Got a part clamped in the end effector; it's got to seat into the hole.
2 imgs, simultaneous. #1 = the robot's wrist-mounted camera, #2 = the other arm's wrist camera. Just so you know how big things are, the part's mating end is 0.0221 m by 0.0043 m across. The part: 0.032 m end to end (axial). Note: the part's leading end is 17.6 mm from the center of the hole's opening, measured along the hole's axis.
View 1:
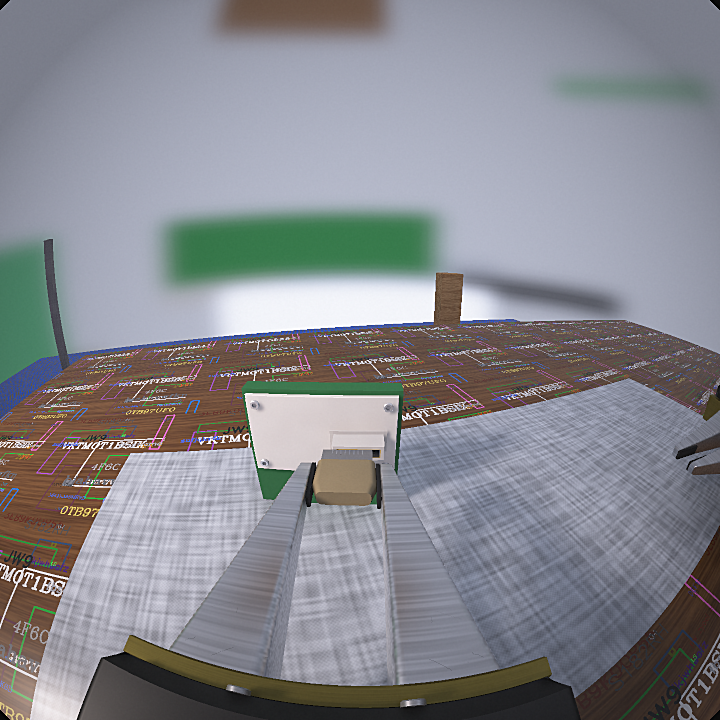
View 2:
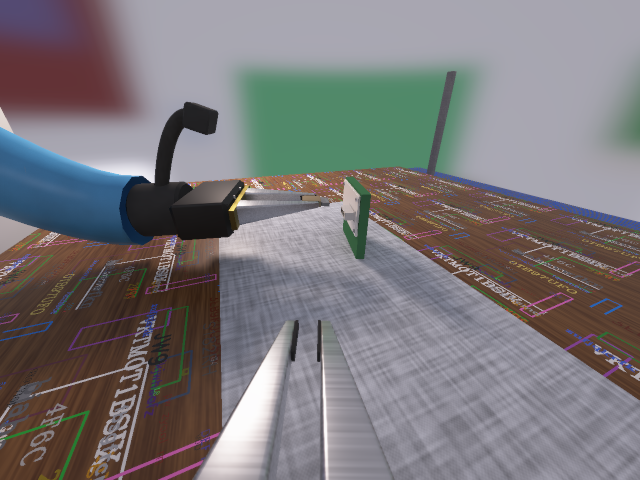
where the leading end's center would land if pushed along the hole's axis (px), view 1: (349, 433)
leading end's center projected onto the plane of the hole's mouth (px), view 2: (342, 201)
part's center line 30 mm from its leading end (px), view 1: (343, 495)
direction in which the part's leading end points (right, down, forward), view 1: [0.02, -0.27, 0.96]

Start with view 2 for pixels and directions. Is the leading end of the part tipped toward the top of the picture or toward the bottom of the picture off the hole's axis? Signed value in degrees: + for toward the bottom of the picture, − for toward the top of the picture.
4
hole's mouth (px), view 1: (358, 453)
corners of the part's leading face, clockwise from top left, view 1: (323, 449), (372, 449), (372, 457), (323, 456)
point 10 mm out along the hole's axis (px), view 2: (334, 212)
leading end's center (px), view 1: (347, 453)

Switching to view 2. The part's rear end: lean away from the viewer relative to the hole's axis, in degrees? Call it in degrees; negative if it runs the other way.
-1
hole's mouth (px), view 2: (342, 212)
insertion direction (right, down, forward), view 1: [0.01, -0.33, 0.94]
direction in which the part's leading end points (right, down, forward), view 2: [0.99, 0.02, 0.12]
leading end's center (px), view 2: (328, 201)
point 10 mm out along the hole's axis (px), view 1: (357, 465)

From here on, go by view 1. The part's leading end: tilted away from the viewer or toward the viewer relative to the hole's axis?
away

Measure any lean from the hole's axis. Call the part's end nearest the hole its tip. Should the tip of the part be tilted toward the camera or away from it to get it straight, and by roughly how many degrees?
Toward the camera, 4°

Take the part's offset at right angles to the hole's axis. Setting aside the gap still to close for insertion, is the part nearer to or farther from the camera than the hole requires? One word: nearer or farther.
nearer

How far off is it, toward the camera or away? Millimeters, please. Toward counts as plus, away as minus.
+12.7 mm
